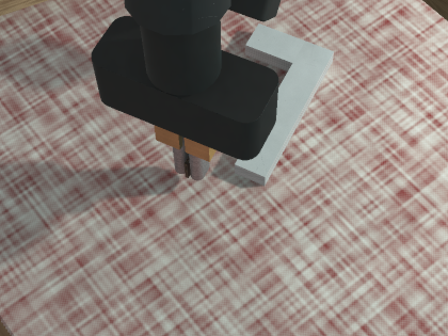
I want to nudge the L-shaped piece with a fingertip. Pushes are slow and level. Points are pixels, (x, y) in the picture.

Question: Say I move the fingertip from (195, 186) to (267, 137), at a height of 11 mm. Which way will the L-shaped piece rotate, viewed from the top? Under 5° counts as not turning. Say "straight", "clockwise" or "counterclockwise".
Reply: counterclockwise

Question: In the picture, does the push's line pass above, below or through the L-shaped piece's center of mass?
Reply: Below it
